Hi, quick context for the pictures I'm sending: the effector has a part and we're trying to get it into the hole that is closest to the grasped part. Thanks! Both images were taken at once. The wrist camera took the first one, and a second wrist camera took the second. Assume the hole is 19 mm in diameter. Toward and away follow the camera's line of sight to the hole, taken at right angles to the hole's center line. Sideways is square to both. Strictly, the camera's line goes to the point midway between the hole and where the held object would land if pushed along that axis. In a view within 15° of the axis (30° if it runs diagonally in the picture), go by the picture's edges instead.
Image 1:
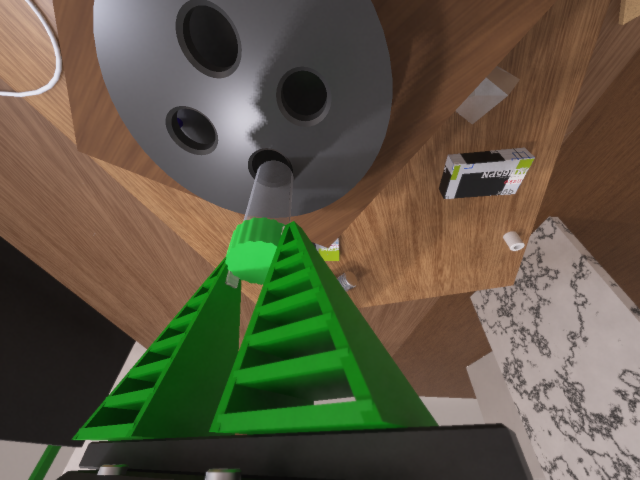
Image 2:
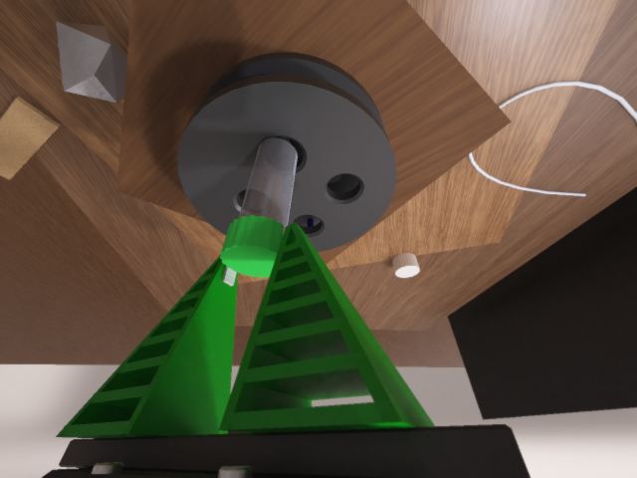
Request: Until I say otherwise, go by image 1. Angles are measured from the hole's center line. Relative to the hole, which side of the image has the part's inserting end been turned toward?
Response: Left
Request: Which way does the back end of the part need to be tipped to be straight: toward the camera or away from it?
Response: The back end needs to be tipped away from the camera.
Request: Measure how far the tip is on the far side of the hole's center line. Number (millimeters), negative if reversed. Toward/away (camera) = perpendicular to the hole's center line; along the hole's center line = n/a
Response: 2
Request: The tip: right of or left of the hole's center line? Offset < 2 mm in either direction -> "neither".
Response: right
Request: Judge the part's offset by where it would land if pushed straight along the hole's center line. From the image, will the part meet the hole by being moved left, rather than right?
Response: Yes
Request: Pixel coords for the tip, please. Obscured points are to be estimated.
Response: (275, 176)
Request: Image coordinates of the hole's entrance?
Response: (270, 169)
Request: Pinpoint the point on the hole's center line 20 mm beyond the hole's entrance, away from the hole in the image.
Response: (263, 193)
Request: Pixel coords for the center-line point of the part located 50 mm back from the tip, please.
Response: (263, 247)
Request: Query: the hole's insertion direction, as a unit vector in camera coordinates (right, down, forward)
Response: [0.03, -0.74, 0.67]
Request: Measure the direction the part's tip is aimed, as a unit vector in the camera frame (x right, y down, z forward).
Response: [-0.04, -0.69, 0.72]
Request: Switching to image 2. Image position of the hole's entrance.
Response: (283, 157)
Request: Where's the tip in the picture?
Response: (278, 153)
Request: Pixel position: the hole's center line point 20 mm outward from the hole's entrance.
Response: (280, 184)
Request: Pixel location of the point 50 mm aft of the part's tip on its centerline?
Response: (259, 242)
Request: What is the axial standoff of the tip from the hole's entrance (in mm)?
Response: 2 mm
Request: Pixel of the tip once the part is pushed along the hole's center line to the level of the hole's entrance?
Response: (278, 151)
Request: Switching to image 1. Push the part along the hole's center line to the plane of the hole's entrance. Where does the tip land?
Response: (275, 174)
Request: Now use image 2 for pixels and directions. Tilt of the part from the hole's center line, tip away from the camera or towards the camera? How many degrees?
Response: towards, 4.3°
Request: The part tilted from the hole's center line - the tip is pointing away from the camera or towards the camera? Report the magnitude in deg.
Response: towards, 4.3°
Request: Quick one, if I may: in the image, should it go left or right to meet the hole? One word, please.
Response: right
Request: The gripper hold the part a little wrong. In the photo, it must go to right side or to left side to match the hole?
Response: Right side
